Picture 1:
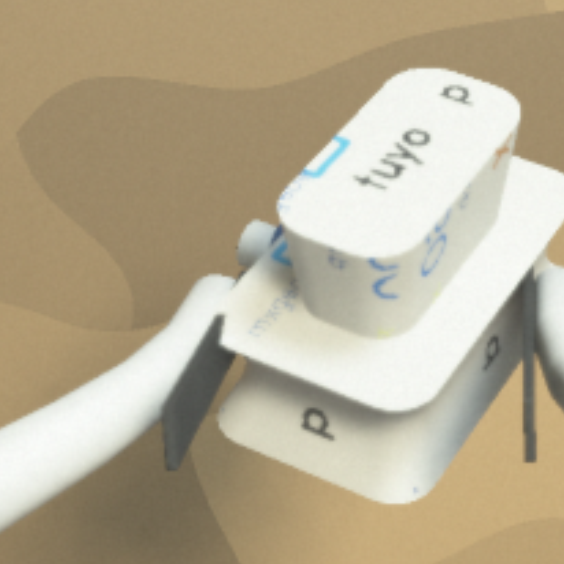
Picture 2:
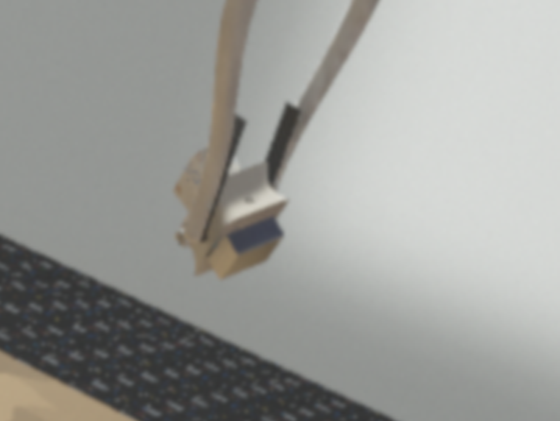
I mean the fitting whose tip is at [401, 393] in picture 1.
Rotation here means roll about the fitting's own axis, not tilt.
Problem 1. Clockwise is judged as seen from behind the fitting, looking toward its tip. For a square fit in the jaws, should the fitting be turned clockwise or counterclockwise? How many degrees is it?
Counterclockwise, 26 deg

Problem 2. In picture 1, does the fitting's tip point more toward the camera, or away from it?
Away

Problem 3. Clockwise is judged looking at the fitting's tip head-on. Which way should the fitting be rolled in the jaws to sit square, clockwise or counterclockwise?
Clockwise
